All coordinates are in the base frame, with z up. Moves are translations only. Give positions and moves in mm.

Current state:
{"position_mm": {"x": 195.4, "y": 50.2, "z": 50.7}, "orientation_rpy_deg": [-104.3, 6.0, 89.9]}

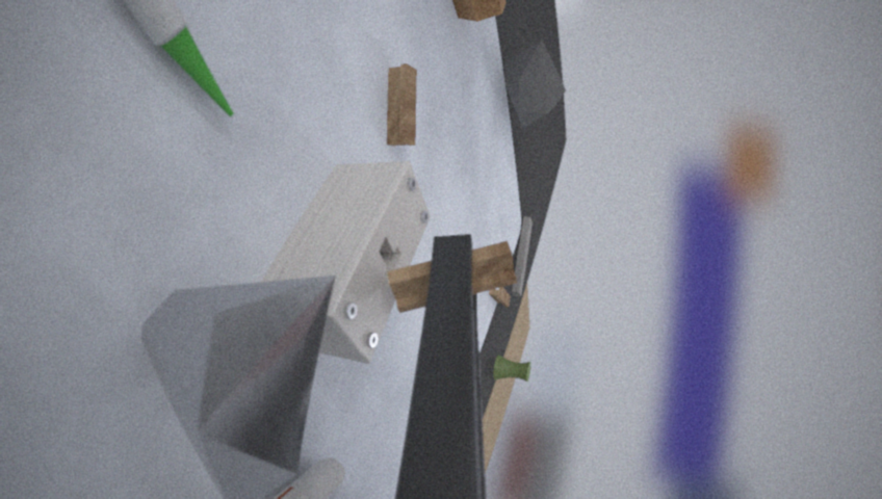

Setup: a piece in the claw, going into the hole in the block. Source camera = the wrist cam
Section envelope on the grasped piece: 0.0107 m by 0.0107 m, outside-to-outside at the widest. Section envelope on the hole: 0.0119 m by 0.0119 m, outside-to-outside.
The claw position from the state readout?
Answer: {"x": 195.4, "y": 50.2, "z": 50.7}
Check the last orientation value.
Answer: [-104.3, 6.0, 89.9]
